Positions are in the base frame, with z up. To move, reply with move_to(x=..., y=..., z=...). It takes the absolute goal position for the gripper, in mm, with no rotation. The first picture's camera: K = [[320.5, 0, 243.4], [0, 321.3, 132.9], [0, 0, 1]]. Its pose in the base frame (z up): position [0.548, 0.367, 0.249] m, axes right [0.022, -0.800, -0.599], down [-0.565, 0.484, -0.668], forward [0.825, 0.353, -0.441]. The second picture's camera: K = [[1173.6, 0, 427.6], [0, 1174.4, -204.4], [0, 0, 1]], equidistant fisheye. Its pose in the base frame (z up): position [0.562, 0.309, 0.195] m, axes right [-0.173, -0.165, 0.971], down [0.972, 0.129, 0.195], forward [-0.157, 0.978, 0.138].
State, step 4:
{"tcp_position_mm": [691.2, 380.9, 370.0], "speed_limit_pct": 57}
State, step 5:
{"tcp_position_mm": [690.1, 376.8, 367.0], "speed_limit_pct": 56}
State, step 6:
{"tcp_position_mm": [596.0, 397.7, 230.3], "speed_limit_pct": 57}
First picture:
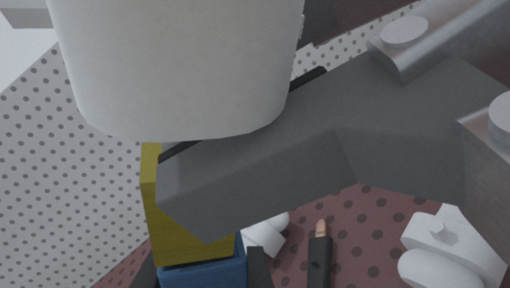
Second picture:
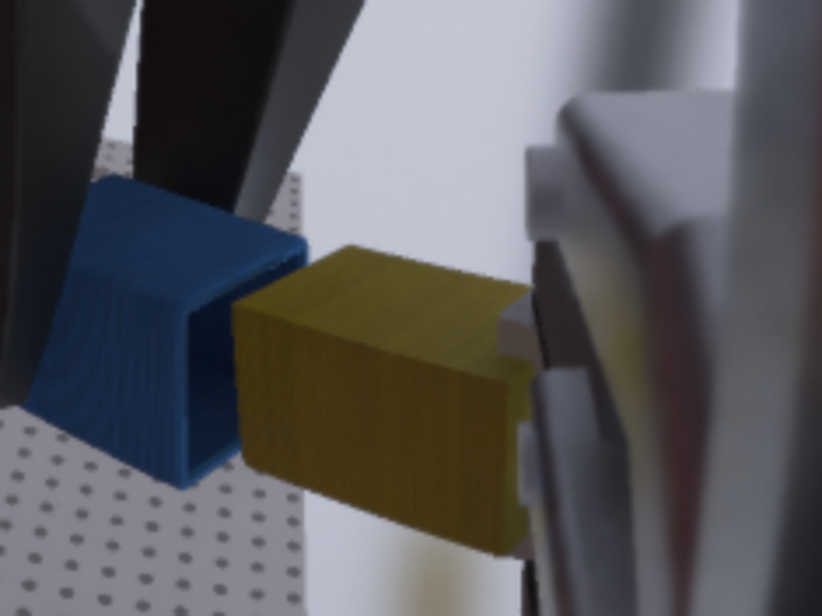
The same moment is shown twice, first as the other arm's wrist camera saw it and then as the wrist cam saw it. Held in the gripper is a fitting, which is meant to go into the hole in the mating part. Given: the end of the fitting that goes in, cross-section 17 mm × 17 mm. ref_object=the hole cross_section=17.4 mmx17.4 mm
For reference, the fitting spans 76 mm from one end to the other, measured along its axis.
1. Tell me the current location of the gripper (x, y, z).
[596.0, 397.7, 230.3]
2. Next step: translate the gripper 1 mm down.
move_to(x=596.0, y=397.7, z=229.3)
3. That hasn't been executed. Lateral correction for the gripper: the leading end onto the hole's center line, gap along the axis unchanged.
move_to(x=598.5, y=396.8, z=229.6)
